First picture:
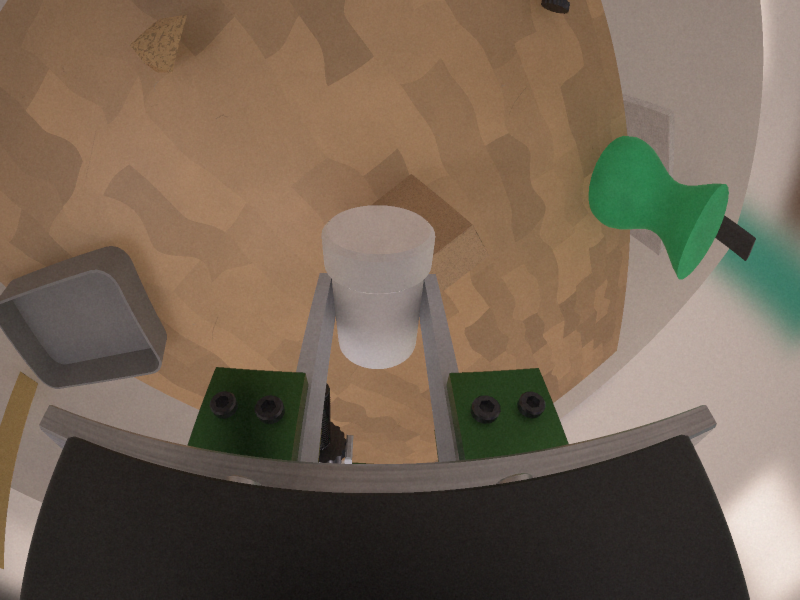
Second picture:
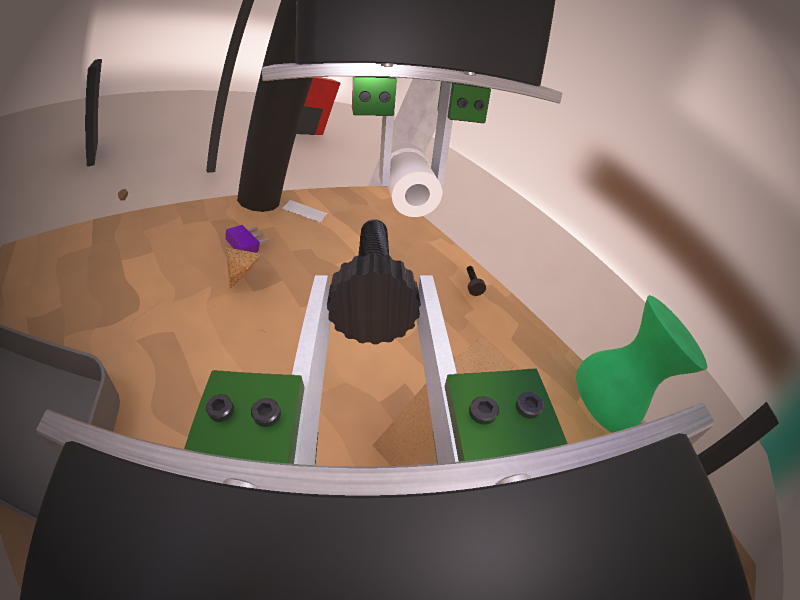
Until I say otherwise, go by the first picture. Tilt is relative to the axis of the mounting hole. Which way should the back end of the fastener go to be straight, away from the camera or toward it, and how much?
Away from the camera, 6 degrees.
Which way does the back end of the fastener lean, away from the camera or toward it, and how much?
Toward the camera, 6 degrees.
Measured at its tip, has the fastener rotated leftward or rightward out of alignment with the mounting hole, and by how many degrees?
Rightward, 7°
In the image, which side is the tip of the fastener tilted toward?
Right
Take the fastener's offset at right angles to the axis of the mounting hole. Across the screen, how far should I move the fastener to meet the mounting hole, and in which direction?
21.9 mm to the right
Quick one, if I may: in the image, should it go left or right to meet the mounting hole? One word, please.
right
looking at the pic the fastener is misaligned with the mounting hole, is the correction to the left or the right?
to the right
